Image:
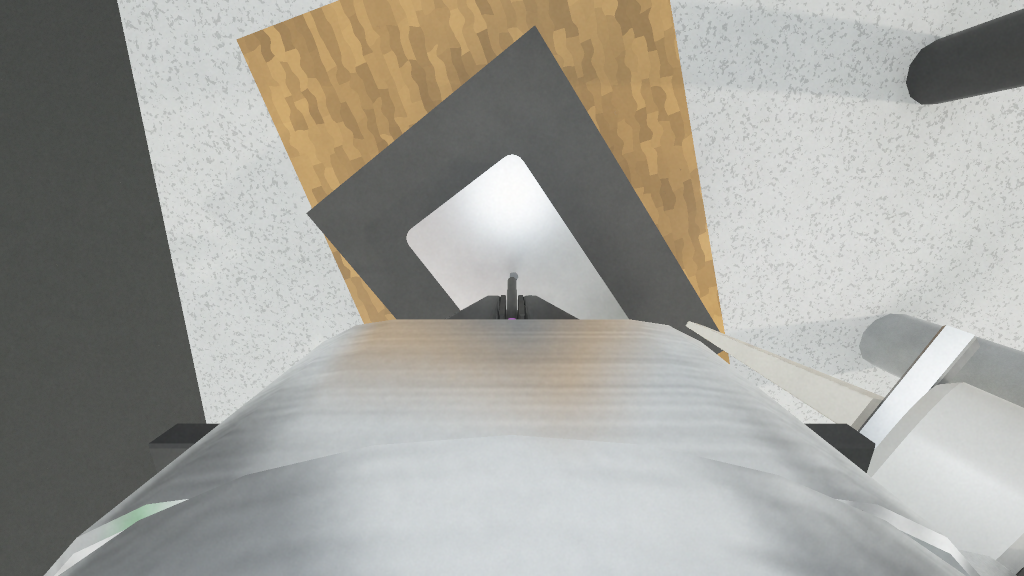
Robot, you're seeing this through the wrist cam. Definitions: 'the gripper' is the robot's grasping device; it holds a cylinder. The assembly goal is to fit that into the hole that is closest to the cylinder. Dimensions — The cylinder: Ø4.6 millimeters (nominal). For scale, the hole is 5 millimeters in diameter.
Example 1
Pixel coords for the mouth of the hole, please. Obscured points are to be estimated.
(513, 276)
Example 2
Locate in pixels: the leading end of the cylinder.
(512, 280)
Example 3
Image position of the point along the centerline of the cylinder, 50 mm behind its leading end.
(512, 311)
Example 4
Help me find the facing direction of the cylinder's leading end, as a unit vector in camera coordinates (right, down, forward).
[0.00, -0.26, 0.97]
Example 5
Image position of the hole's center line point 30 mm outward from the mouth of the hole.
(513, 291)
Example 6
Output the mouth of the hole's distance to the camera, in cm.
20.0 cm
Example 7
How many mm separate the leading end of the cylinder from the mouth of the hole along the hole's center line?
Can't tell exactly when looking along the axis: roughly 0 to 16 mm. A side view would help.
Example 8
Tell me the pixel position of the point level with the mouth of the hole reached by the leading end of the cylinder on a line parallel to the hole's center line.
(512, 275)
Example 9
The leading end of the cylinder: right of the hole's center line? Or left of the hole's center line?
left
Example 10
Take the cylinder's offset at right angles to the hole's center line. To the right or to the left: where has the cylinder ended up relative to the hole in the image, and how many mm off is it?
To the left, 1 mm
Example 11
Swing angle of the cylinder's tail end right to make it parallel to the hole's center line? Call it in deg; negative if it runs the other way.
0
